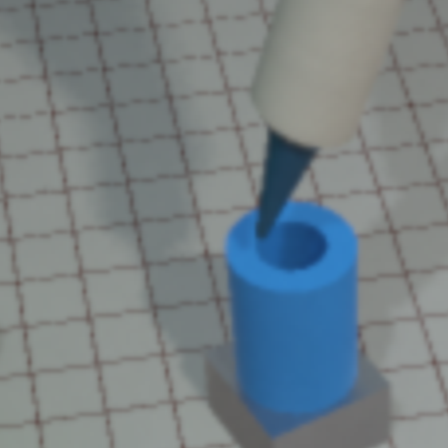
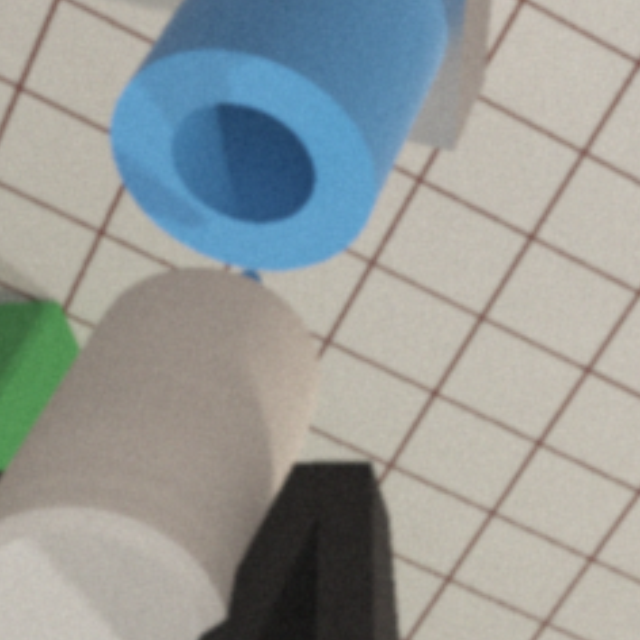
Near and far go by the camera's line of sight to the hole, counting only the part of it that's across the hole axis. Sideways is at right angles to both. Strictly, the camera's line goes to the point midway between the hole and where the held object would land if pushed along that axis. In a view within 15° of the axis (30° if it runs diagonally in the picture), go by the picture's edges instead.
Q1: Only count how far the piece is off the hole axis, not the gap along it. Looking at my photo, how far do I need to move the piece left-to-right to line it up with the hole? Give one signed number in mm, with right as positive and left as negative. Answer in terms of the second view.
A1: -4 mm

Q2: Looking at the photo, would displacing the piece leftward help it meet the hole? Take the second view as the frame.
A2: Yes

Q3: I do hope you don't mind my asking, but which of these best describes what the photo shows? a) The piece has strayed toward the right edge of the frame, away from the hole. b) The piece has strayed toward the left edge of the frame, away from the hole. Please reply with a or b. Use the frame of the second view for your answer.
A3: a

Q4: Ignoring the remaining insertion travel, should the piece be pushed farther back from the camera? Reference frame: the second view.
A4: No.

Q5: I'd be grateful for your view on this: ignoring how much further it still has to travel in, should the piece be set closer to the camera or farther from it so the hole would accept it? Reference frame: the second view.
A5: closer

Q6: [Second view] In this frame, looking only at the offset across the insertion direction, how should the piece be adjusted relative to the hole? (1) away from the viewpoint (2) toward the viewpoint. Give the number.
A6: 2

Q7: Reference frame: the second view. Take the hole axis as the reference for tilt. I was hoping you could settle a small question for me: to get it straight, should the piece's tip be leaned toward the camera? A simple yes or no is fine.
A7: Yes
